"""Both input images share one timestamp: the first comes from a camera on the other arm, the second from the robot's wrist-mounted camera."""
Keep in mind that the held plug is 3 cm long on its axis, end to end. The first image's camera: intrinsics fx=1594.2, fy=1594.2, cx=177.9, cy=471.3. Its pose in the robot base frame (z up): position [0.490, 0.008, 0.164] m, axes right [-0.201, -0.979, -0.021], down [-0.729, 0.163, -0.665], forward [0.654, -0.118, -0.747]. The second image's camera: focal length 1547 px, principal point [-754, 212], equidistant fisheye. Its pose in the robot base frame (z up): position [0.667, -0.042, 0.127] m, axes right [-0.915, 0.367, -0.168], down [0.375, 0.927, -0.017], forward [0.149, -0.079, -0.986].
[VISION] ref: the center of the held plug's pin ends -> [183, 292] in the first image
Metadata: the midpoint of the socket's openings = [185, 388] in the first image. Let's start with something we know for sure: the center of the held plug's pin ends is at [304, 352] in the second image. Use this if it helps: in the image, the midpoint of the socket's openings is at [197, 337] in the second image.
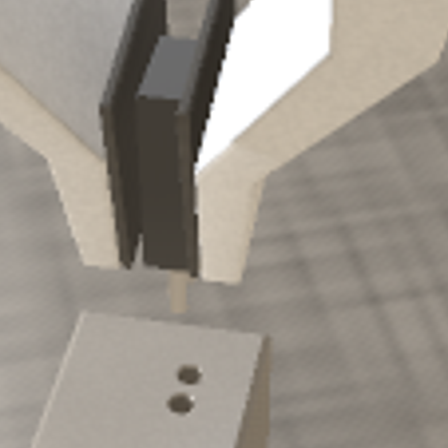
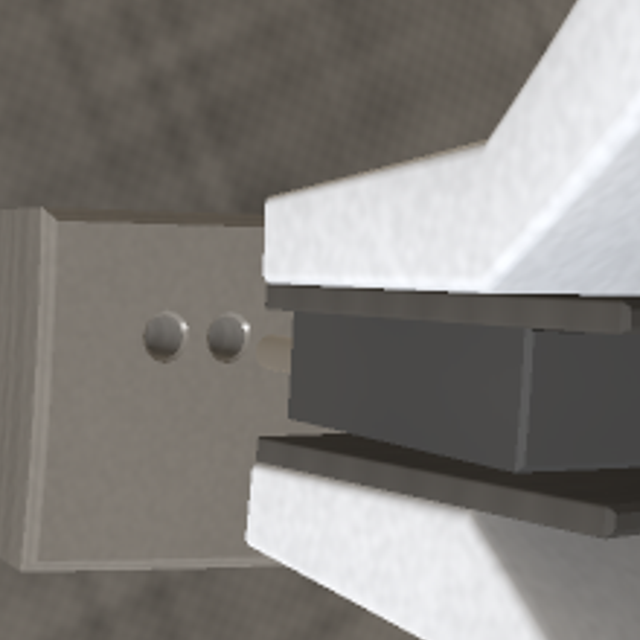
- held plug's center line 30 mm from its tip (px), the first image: [177, 69]
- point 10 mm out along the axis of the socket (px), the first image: [184, 328]
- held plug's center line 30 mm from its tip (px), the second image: [613, 397]
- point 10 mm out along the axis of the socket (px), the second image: [262, 346]
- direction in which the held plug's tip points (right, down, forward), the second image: [0.17, 0.02, 0.99]
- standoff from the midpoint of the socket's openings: 15.7 mm
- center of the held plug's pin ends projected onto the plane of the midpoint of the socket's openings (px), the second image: [198, 337]
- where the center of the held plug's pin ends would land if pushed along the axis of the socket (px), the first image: [185, 389]
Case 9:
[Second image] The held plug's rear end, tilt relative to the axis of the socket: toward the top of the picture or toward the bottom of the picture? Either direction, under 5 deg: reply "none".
none
